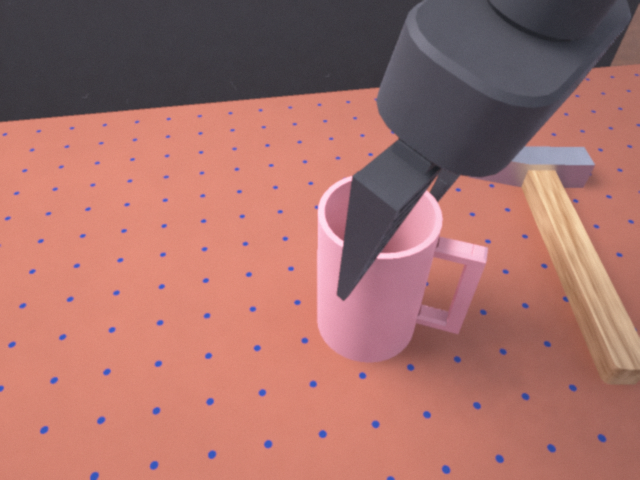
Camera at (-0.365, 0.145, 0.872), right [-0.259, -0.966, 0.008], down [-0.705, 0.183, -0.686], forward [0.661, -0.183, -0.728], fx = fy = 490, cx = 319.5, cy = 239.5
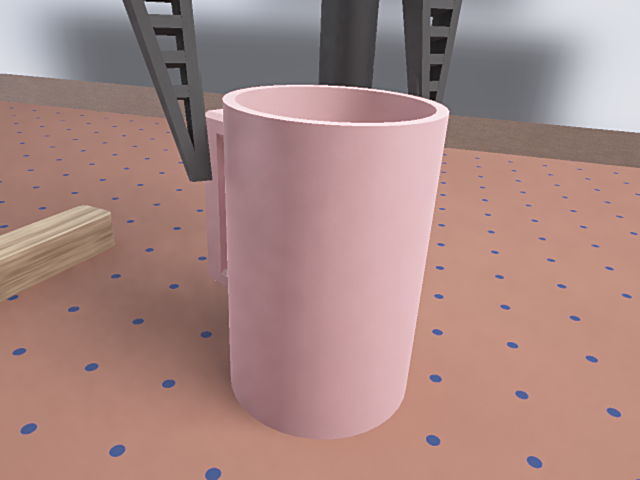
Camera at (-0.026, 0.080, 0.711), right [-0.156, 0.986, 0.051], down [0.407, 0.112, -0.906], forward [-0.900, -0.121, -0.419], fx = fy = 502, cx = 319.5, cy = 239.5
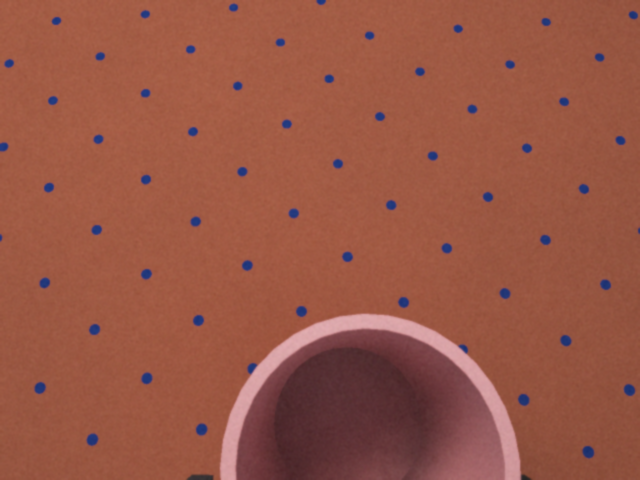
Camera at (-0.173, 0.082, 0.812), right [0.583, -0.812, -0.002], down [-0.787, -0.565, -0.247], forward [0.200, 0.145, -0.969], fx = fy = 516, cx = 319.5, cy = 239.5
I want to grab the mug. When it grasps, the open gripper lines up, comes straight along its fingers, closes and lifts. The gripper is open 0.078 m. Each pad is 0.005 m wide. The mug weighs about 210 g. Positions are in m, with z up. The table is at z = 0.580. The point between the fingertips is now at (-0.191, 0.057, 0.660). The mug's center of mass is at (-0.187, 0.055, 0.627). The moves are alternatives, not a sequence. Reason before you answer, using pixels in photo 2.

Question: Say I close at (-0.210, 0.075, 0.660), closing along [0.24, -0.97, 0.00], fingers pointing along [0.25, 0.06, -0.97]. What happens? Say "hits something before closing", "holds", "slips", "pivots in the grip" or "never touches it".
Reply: Open fingertips: (271, 158) and (477, 164)
Their height above the table: 0.080 m
Way in: a finger hits the mug at (272, 86).
Answer: hits something before closing

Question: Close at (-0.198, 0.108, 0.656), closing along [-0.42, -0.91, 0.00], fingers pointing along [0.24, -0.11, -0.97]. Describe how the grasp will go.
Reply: Open fingertips: (370, 167) and (592, 217)
Their height above the table: 0.076 m
Way in: a finger hits the mug at (375, 130).
Answer: A finger hits the mug on the way in.
